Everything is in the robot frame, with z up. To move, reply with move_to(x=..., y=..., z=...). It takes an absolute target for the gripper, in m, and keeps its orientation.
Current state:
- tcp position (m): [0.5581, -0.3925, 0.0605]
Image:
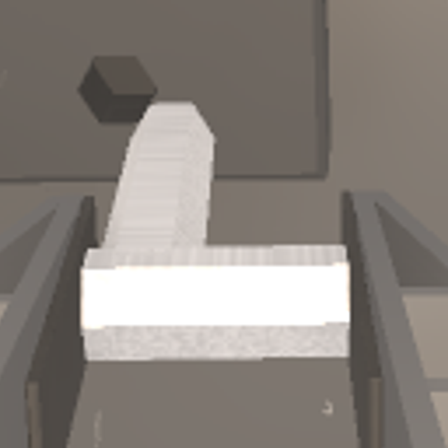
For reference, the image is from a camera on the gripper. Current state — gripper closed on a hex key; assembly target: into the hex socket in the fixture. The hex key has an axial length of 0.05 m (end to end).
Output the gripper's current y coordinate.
-0.3925
